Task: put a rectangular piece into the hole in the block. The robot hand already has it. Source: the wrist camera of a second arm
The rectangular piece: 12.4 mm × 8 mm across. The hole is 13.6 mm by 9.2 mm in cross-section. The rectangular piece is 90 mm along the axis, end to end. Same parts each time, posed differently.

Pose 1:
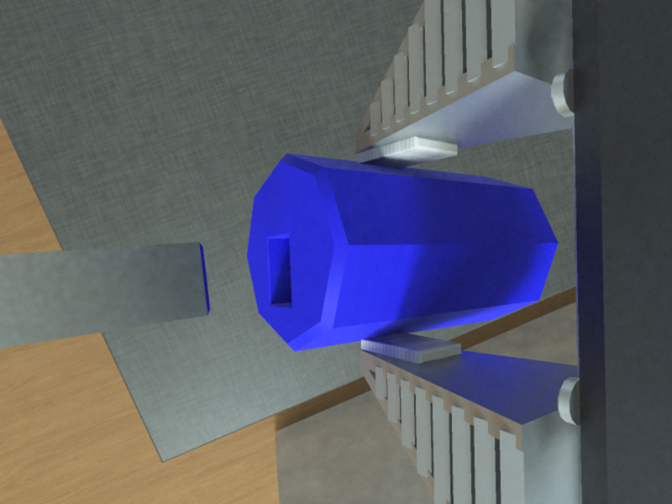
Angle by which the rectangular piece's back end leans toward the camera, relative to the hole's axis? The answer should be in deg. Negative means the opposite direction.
0
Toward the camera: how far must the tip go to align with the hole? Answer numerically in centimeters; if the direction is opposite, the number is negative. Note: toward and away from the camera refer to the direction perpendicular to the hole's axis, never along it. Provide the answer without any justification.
-0.13
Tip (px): (200, 279)

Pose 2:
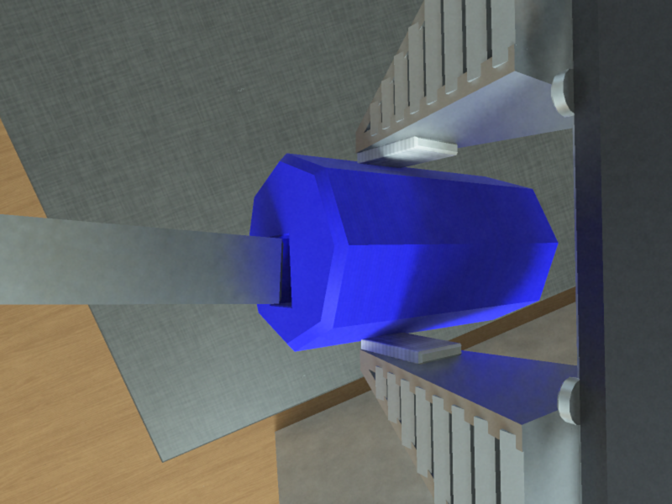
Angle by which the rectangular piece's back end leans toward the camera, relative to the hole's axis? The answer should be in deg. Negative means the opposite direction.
0
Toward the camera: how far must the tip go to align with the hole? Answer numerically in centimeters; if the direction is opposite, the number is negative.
+0.05
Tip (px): (274, 271)

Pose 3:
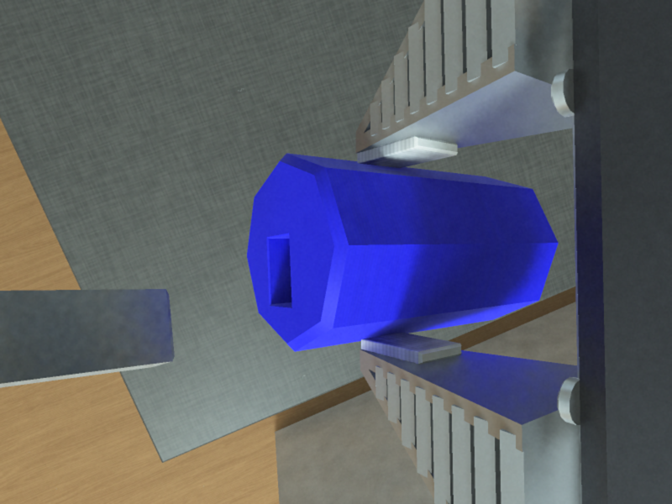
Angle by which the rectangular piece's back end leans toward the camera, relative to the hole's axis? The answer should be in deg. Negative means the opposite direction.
+12
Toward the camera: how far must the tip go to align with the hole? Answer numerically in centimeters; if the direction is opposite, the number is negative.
+0.41
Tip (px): (163, 328)

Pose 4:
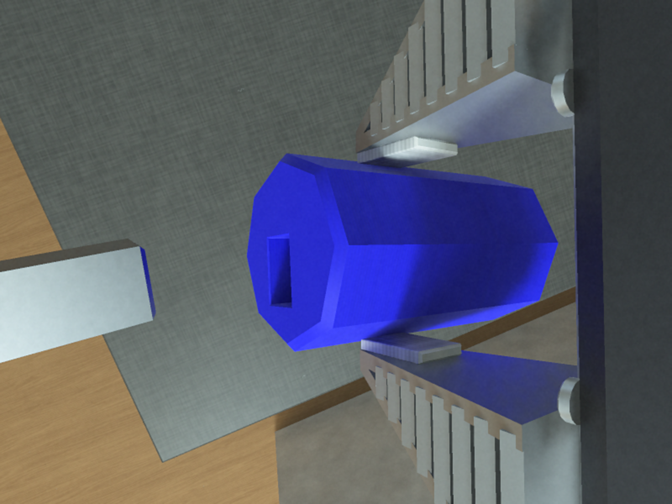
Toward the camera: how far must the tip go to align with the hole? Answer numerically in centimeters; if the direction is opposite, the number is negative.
-0.05
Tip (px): (145, 277)

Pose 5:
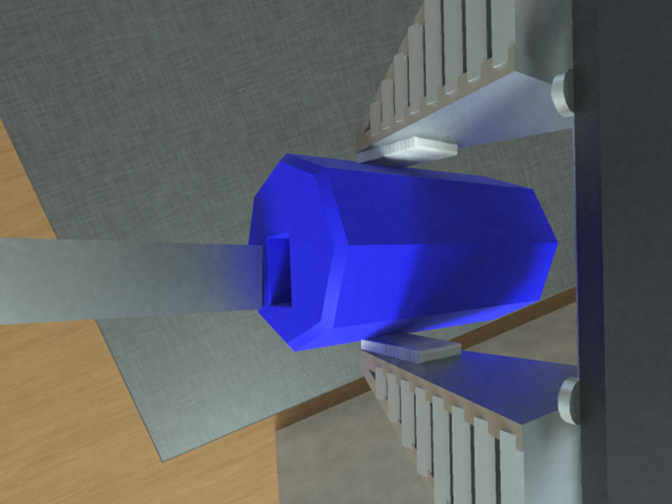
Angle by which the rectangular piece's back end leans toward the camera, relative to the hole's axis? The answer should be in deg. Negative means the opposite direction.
+1
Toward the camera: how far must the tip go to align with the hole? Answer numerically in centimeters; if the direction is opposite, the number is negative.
+0.44
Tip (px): (257, 276)

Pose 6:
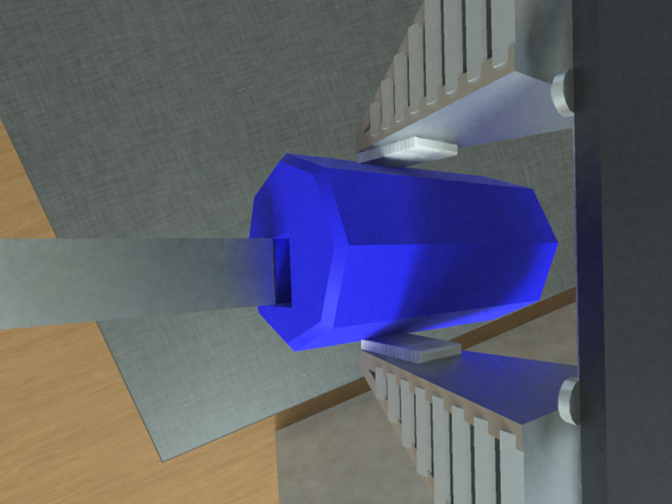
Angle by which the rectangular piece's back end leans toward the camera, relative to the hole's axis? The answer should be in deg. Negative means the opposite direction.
0
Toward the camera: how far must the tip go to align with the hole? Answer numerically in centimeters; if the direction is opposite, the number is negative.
0.00
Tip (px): (268, 271)

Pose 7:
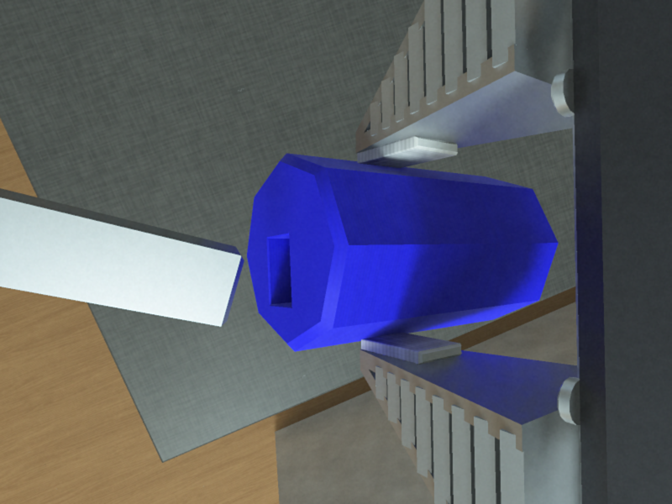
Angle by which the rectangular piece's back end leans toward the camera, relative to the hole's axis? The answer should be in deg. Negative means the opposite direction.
-12
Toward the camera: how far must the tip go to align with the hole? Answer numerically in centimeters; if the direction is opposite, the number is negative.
-0.52
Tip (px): (233, 286)

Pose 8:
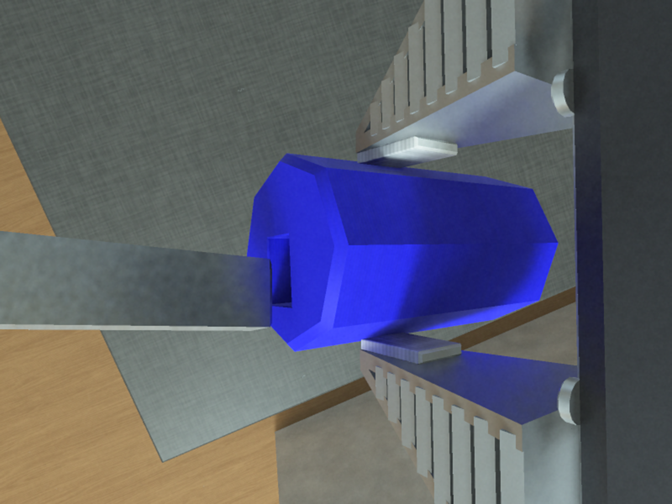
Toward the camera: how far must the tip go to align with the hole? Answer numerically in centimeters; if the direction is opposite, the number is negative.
-0.23
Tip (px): (264, 295)
